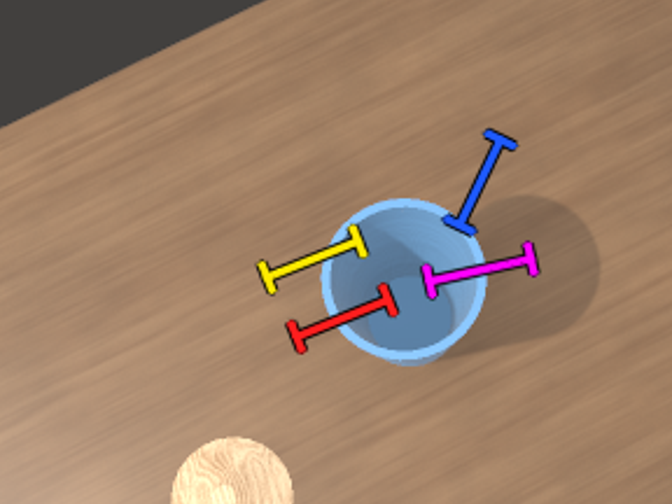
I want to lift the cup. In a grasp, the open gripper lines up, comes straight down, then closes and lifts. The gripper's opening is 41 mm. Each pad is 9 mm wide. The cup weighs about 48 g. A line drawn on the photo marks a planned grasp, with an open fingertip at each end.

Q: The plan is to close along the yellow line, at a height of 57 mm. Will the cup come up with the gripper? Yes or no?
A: No
